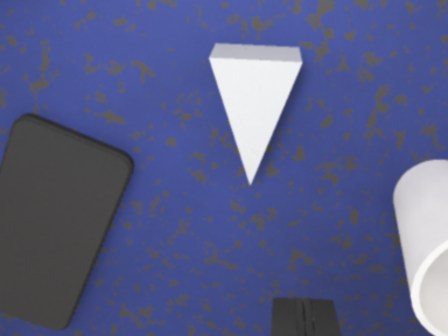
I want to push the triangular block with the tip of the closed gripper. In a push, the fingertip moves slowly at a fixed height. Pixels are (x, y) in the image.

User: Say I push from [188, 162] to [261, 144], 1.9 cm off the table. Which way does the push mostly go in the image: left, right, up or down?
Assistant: right

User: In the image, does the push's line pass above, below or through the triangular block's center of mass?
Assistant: Below it

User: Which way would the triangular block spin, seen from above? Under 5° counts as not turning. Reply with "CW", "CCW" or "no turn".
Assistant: CCW
